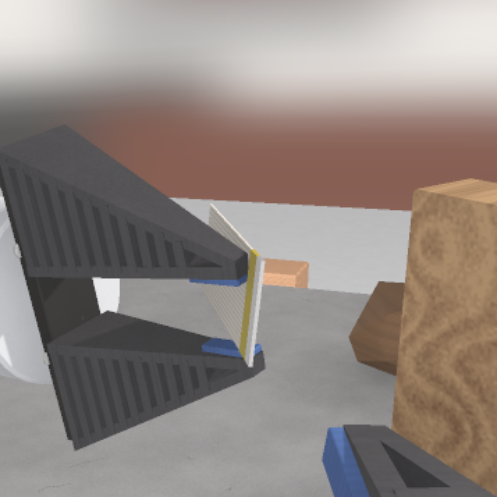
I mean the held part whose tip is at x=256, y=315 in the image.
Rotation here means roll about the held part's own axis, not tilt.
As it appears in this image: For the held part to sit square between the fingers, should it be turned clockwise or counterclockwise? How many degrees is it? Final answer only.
Counterclockwise, 15 degrees
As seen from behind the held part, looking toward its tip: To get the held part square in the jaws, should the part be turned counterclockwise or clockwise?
Clockwise
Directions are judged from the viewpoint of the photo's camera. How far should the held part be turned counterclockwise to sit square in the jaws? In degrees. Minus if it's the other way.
+15
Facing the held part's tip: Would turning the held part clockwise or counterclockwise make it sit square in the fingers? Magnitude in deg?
Counterclockwise, 15 degrees
